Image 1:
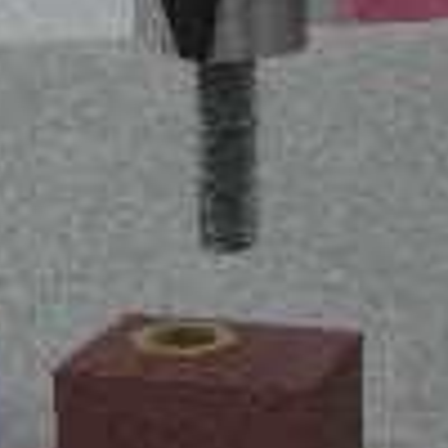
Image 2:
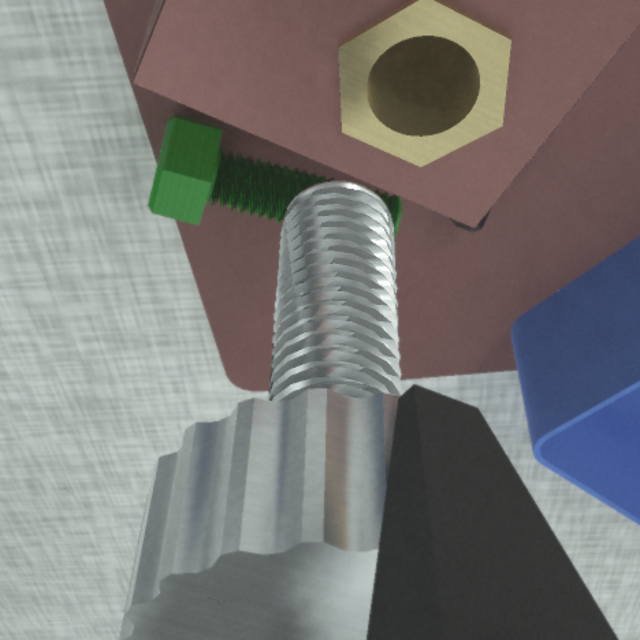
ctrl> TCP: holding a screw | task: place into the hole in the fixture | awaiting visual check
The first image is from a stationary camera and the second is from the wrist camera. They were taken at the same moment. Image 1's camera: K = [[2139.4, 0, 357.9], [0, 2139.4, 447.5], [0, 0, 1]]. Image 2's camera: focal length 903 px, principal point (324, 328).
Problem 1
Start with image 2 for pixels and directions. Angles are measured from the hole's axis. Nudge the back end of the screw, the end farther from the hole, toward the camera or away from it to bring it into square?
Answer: Away from it

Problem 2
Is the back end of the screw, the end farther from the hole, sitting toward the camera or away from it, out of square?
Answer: Toward the camera

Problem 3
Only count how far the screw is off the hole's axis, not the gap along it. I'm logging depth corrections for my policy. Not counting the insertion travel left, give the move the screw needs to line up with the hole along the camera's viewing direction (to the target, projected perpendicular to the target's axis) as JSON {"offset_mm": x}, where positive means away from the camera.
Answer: {"offset_mm": -11}

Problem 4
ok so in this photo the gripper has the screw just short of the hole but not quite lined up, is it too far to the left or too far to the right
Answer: too far to the left
